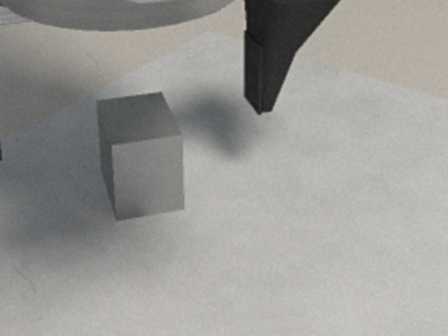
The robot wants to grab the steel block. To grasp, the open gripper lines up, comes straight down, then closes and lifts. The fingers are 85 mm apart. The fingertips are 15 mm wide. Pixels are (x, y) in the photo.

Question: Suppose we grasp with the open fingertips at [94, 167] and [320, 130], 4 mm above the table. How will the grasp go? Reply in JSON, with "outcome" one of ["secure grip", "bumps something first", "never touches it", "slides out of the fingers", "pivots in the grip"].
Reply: {"outcome": "slides out of the fingers"}
